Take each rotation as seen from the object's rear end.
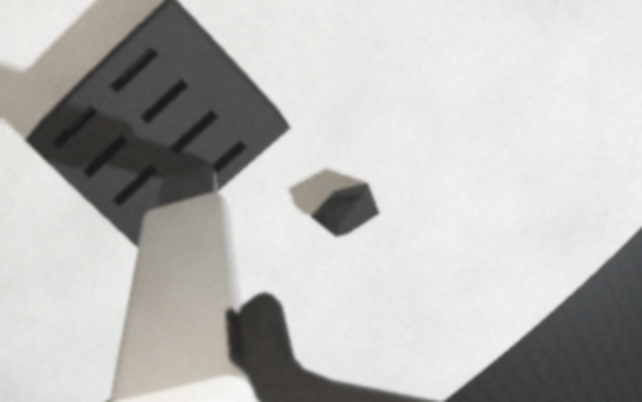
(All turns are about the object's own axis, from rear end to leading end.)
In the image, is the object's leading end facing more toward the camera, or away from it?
Away
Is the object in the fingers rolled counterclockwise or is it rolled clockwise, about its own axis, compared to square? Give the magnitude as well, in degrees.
Clockwise, 24°
